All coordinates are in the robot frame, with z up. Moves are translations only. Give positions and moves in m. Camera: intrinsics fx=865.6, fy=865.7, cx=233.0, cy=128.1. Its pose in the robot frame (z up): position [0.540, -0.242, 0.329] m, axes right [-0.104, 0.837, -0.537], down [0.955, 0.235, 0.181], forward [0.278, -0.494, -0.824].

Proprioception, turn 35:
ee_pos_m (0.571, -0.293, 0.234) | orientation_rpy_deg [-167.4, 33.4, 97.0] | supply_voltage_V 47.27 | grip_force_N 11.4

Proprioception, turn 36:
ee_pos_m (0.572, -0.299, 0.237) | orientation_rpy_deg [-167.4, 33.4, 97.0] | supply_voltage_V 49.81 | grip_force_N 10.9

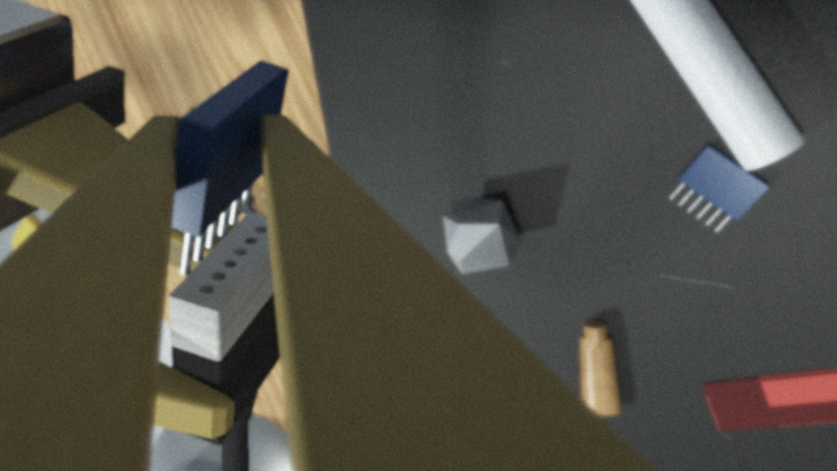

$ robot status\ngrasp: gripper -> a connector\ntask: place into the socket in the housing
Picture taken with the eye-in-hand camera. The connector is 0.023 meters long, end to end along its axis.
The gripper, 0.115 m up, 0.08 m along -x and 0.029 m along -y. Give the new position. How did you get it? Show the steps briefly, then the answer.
Now at (0.572, -0.299, 0.237)
Move by (-0.080, -0.029, 0.115)
x: 0.572 - 0.080 = 0.492
y: -0.299 - 0.029 = -0.328
z: 0.237 + 0.115 = 0.352
=> (0.492, -0.328, 0.352)
